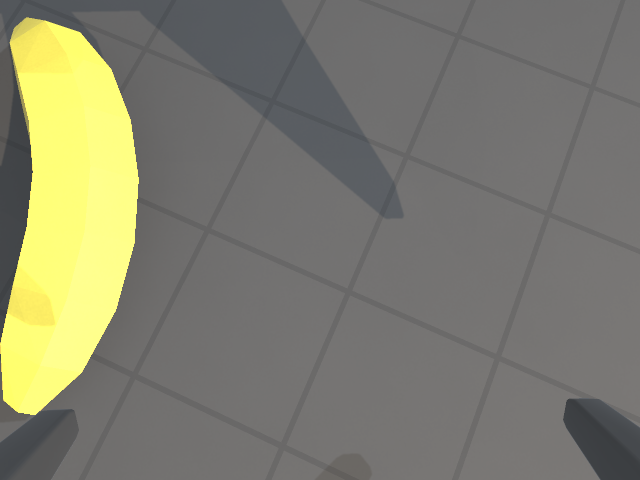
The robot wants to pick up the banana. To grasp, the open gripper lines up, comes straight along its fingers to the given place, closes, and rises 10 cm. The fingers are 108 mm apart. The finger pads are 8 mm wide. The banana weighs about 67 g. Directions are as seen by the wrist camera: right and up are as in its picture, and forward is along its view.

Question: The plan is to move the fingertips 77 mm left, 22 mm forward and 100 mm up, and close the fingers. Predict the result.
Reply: The fingers miss it, and close on air.
